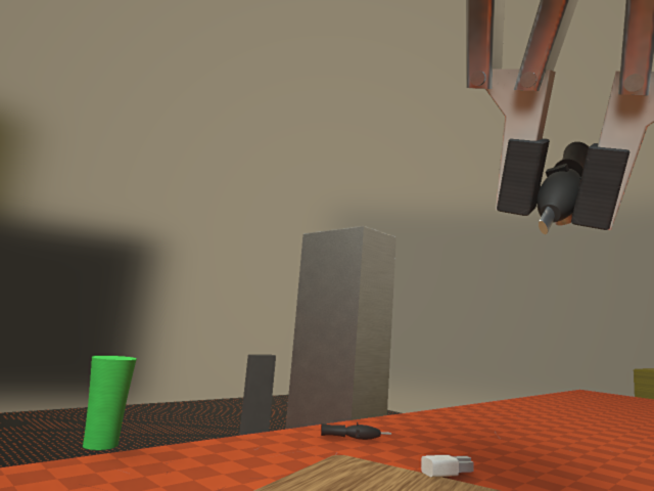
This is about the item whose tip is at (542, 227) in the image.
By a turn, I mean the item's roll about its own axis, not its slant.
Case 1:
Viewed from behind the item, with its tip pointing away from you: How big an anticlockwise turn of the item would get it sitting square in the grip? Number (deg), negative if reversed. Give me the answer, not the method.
27
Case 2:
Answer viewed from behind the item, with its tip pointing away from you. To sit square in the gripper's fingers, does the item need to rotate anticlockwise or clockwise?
anticlockwise
